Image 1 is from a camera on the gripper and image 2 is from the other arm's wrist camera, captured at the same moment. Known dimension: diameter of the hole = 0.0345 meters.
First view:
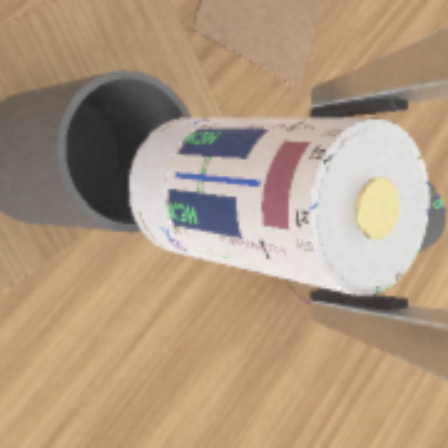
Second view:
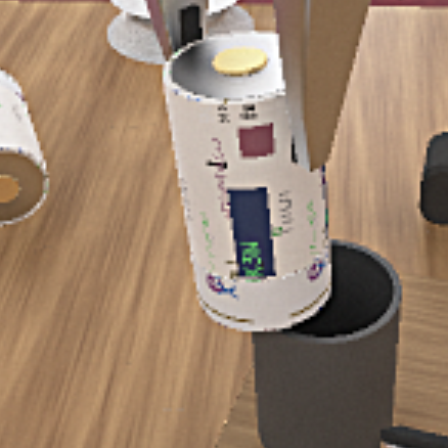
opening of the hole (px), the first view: [133, 151]
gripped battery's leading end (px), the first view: [187, 185]
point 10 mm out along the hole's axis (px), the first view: [155, 150]
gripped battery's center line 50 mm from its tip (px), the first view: [332, 203]
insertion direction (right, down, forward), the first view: [-0.65, -0.02, 0.76]
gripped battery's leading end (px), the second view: [264, 287]
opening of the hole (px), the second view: [325, 287]
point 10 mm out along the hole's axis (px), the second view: [325, 258]
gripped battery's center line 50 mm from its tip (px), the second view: [245, 109]
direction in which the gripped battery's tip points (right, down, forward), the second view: [0.04, 0.81, 0.58]
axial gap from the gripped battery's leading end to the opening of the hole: 3.5 mm
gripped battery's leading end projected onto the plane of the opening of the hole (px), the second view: [265, 297]
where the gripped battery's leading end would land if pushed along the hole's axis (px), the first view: [179, 185]
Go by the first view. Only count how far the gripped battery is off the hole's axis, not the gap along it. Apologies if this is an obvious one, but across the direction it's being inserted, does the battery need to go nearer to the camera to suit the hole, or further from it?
nearer
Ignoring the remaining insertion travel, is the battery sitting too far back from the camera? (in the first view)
Yes.
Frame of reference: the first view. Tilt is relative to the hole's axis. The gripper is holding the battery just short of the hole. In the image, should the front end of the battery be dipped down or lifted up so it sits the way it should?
down
